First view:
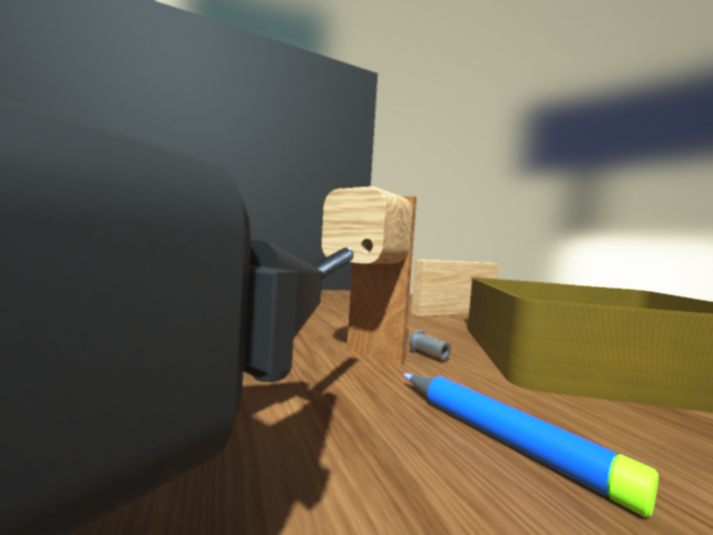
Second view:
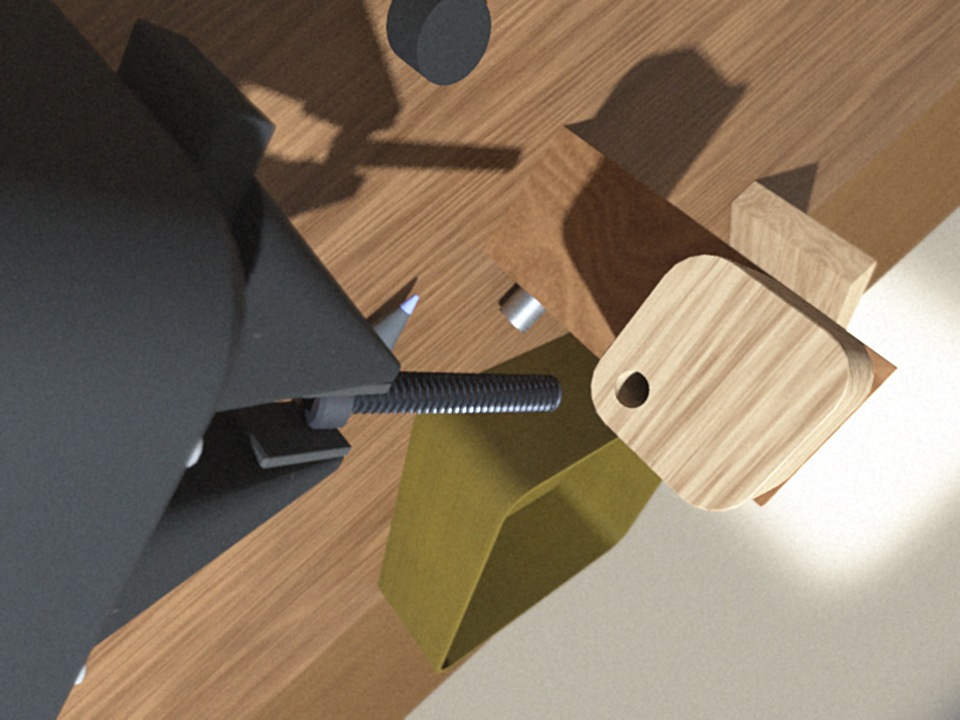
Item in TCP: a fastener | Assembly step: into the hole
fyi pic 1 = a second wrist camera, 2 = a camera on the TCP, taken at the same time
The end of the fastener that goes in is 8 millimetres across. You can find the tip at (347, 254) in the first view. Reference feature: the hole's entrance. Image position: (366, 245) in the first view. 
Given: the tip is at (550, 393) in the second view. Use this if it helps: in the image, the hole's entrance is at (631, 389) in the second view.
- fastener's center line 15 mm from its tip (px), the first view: (333, 262)
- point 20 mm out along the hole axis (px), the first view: (346, 244)
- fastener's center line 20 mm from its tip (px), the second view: (472, 392)
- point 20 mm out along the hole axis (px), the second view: (592, 391)
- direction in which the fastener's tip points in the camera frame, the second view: [0.82, 0.03, 0.58]
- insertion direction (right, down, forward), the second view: [0.59, 0.01, 0.81]
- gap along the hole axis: 25 mm
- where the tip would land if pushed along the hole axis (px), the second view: (604, 390)
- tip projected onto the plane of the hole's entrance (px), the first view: (373, 254)
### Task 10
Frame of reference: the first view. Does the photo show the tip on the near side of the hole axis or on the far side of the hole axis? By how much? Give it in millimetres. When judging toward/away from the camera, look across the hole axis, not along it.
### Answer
5 mm to the near side
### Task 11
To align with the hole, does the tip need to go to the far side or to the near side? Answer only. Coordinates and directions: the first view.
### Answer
far side
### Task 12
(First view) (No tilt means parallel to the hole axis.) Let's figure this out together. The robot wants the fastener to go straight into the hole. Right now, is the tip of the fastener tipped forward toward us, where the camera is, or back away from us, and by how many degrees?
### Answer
Back away from us, 11 degrees.
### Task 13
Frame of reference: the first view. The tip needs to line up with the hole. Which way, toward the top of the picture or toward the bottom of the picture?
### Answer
up
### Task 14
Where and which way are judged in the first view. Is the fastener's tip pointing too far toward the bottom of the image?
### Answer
No
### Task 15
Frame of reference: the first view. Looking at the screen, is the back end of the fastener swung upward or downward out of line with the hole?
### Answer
downward
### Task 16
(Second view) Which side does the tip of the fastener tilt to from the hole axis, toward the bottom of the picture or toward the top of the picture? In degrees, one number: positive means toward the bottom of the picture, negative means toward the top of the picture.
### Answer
2
